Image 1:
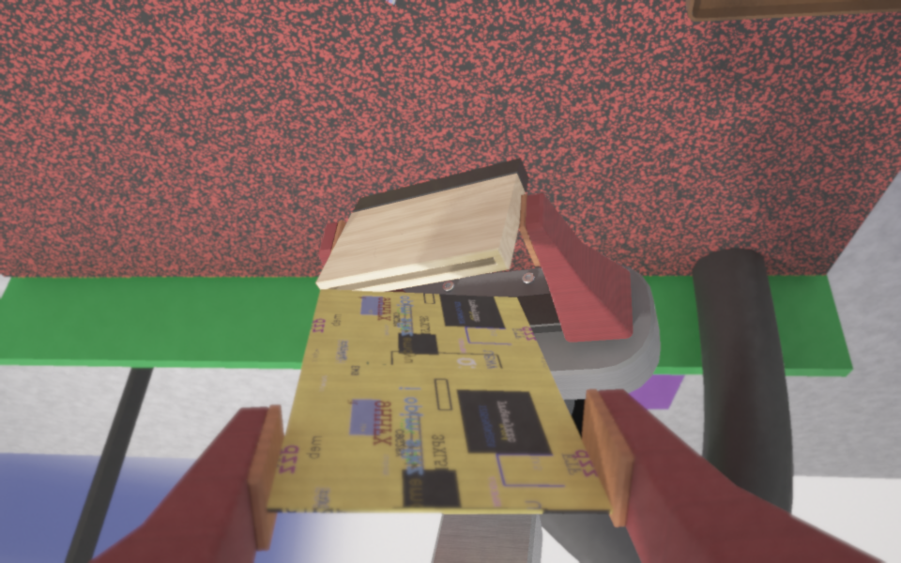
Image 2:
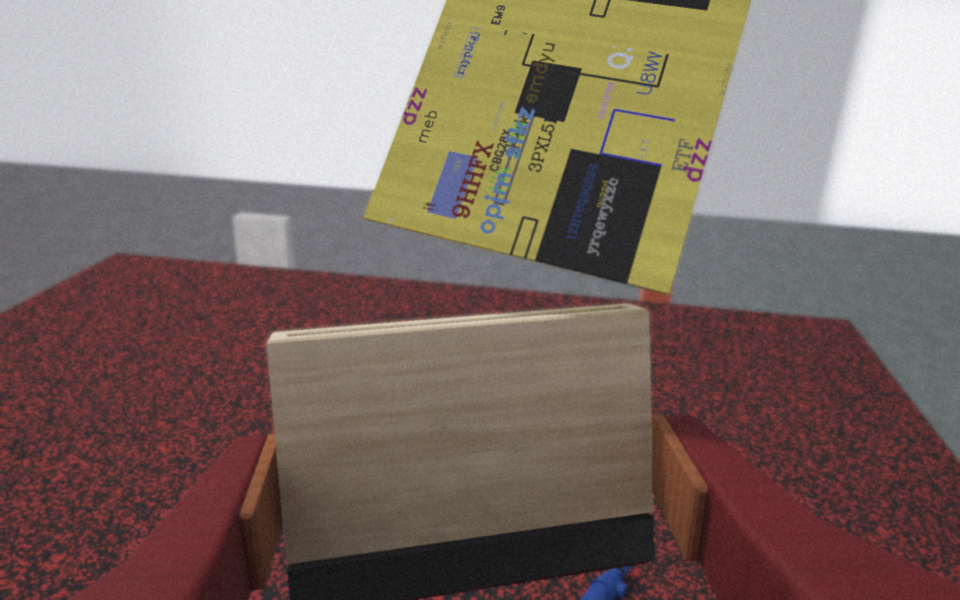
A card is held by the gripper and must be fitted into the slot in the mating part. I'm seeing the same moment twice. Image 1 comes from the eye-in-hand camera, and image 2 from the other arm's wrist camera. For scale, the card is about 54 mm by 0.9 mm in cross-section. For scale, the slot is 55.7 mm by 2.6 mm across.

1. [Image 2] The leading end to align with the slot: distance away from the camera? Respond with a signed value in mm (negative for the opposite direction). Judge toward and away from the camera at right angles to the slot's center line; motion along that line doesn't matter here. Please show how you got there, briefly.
Image 2: leading end at [506, 254], slot at [463, 320]
Image 1: leading end at [420, 294], slot at [407, 277]
Let g be the gap along the axis, d the offset away from image 2's camera, and s the offset to the right in image 2
s ≈ 7.6 mm
In image 2 it looks 10.5 mm out along the axis: 0.99 g + 0.16 d - 0.01 s = 10.5
In image 1 it looks 3.2 mm out along the axis: 0.73 g - 0.59 d - 0.35 s = 3.2
Solving: g = 10.2 mm, d = 2.7 mm
Final answer: -2.7
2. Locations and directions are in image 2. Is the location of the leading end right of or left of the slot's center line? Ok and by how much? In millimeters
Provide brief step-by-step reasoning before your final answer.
Leading end at [506, 254], slot at [463, 320]
Gap along the axis ≈ 10.2 mm
Pushed straight in, it lands at [509, 315]
Its miss has a component of 45.7 px right
Scale that way ≈ 6.05 px/mm
Offset = 45.7 / 6.05 = 7.6 mm
Final answer: right, 7.6 mm
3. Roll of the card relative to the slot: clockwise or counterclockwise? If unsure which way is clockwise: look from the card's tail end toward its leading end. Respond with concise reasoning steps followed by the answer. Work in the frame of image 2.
Across its leading end, its midline runs from [370, 220] to [660, 292]
Matched to the slot, that would run from [358, 197] to [642, 307]
So it's rolled about 28° clockwise
Final answer: clockwise
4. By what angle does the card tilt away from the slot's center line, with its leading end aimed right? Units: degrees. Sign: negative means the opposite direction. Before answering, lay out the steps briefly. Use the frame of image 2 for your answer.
Leading end at [506, 254]
30 mm back along its center line: [558, 95]
If it were straight, that would be at [497, 67]
The difference has a component of 64.4 px right
At about 5.98 px/mm, that's 64.4 / 5.98 = 10.8 mm
Its tail end leans asin(10.8 / 30) = 21° that way, so its leading end points left
Final answer: -21
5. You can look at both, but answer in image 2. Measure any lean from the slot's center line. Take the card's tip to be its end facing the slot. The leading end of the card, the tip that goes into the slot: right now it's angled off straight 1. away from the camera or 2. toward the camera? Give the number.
2
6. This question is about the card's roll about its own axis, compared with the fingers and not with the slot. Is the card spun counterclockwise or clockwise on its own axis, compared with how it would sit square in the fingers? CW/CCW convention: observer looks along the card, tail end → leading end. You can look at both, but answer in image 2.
clockwise
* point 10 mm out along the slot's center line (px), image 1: [398, 301]
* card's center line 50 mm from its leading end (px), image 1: [431, 389]
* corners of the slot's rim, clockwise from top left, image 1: [327, 288], [493, 257], [496, 264], [331, 294]
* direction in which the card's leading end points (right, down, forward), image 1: [-0.10, -0.36, 0.93]
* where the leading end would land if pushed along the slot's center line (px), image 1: [429, 269]
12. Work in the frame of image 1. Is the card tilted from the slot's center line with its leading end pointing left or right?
left
